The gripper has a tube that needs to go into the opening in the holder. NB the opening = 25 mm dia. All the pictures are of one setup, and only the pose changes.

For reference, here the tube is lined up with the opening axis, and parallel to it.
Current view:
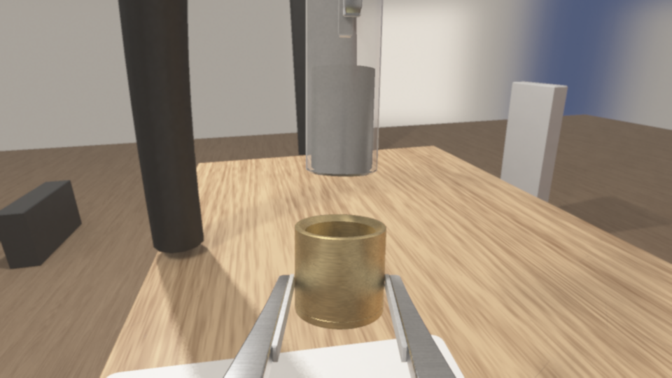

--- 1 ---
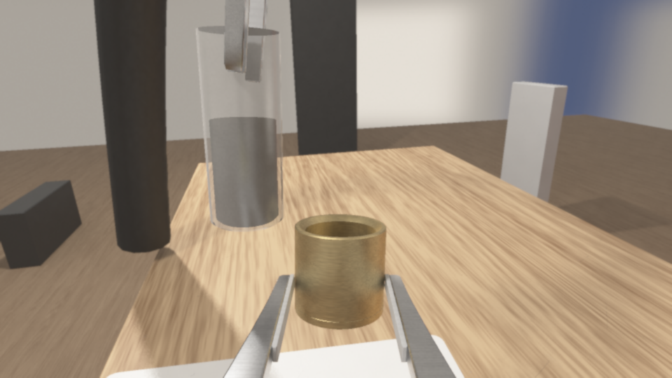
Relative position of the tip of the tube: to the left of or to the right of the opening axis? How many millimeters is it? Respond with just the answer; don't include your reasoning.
32.0 mm left

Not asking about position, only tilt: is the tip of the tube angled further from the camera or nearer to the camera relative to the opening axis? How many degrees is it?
6 degrees further

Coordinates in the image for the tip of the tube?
[248, 219]

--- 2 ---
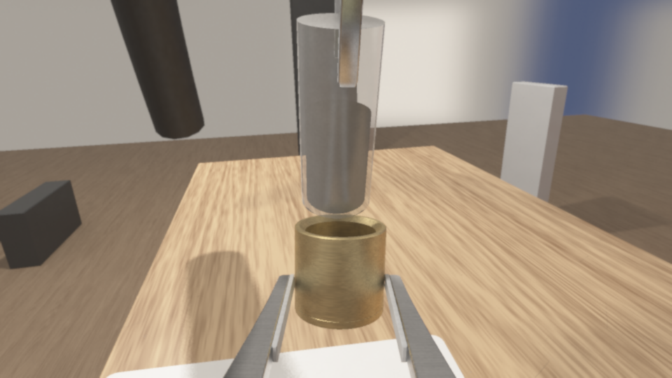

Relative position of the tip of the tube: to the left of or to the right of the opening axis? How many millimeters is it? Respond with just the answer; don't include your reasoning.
1.9 mm left

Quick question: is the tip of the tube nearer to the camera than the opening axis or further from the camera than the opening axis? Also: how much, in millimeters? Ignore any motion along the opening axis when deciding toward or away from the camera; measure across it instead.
5.2 mm further

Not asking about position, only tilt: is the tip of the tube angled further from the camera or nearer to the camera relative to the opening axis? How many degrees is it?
22 degrees further

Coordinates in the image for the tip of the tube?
[335, 200]

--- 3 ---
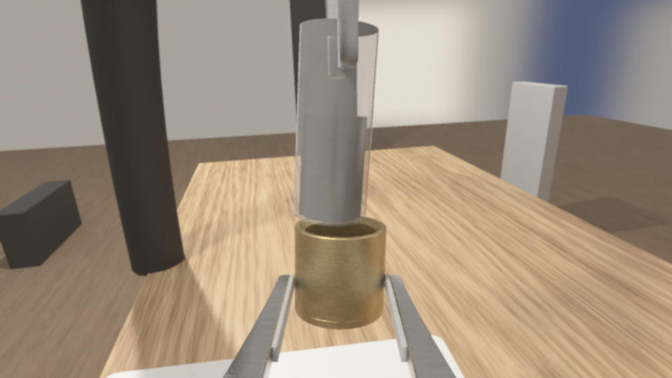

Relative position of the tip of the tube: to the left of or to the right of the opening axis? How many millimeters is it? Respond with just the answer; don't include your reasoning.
3.8 mm left

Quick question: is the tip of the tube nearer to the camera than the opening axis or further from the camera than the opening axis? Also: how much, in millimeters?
4.4 mm nearer

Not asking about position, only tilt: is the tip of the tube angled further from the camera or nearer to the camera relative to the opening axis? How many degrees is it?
0 degrees

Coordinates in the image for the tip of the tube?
[329, 217]

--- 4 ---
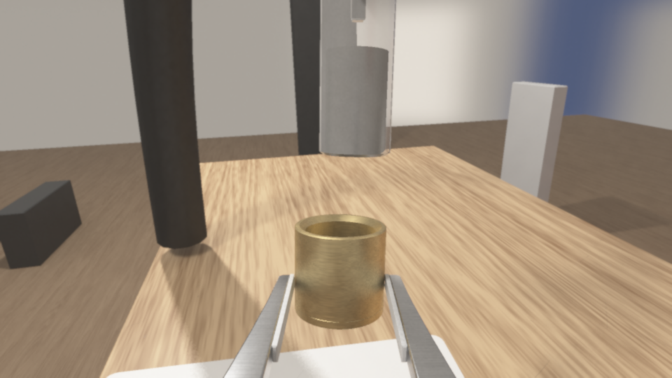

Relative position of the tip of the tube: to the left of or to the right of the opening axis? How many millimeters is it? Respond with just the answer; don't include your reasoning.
4.4 mm right

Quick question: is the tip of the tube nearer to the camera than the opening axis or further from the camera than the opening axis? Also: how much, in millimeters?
2.8 mm further

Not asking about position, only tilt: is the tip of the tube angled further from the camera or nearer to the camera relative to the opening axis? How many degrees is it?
0 degrees

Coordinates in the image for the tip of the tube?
[354, 154]

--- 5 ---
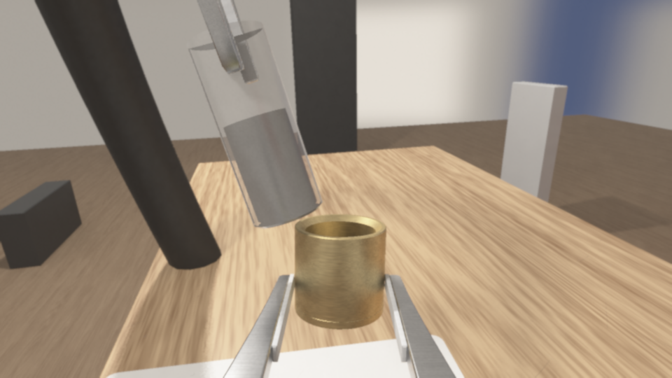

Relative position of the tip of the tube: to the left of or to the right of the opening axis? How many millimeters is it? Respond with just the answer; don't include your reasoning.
17.7 mm left

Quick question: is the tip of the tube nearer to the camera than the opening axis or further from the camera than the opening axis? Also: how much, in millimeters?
3.2 mm nearer

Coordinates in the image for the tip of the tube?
[289, 215]

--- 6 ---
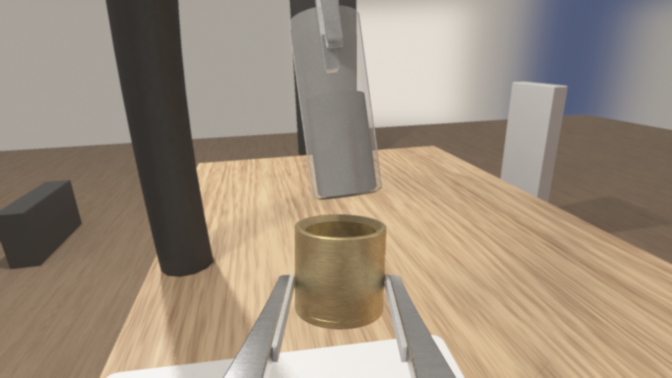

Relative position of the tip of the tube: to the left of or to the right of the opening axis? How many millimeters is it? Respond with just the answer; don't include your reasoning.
2.4 mm right

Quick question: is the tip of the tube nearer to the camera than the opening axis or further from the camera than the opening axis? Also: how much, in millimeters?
1.2 mm further

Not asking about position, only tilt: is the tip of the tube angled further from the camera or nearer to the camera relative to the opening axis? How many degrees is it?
8 degrees nearer

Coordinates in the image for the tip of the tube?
[347, 195]

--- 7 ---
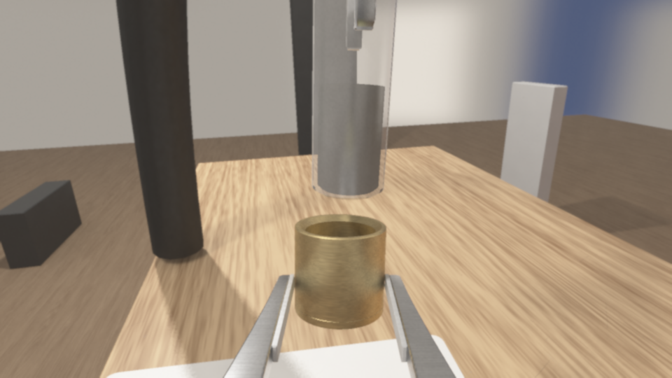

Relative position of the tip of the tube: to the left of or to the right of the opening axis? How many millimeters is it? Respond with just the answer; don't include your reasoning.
2.2 mm right

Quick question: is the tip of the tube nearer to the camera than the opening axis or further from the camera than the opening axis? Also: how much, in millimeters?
1.9 mm nearer

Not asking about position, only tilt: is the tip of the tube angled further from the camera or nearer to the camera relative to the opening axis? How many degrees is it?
8 degrees further

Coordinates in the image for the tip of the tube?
[347, 188]
